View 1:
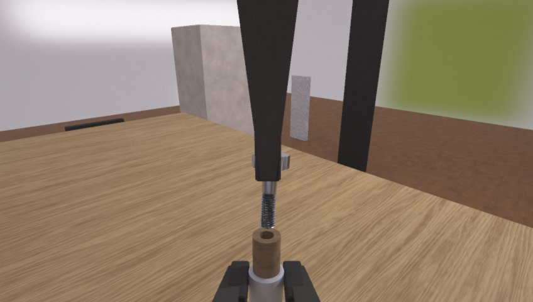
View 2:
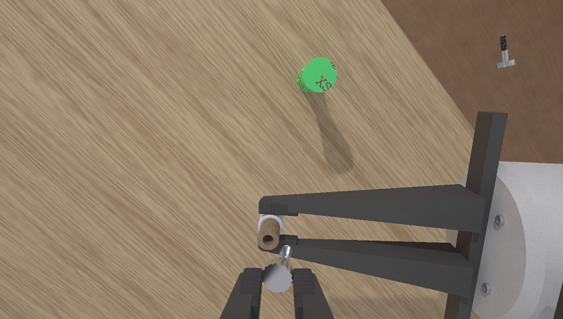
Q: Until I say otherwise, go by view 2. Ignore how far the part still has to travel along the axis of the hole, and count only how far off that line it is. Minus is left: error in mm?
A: 9 mm
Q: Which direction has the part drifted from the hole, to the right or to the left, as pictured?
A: It has drifted to the right.
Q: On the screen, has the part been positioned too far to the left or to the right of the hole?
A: It has been positioned too far to the right.
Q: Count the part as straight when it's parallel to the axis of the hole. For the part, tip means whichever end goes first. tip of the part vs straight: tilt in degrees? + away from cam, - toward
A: +2°
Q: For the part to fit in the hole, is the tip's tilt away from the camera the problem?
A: Yes
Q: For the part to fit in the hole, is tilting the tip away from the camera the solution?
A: No
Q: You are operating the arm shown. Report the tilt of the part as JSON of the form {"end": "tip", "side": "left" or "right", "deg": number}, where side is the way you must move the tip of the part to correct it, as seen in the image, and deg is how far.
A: {"end": "tip", "side": "left", "deg": 8}
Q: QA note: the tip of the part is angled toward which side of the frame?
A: Right
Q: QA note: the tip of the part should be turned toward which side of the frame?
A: Left
